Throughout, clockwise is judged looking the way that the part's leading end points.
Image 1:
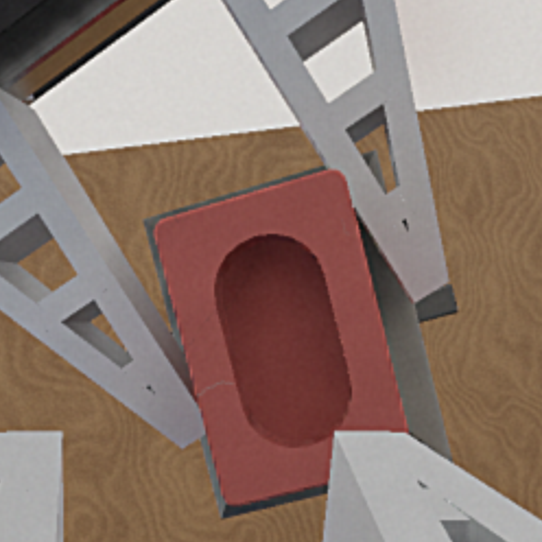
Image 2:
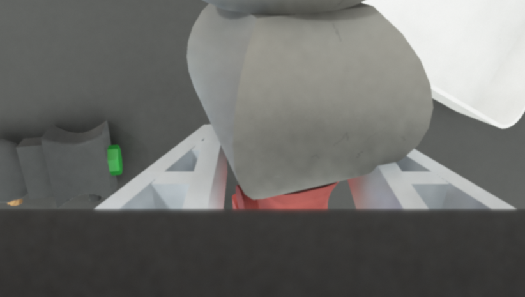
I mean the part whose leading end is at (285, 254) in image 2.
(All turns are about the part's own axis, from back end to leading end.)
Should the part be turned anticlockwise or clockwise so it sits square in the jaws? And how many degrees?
17.6° clockwise
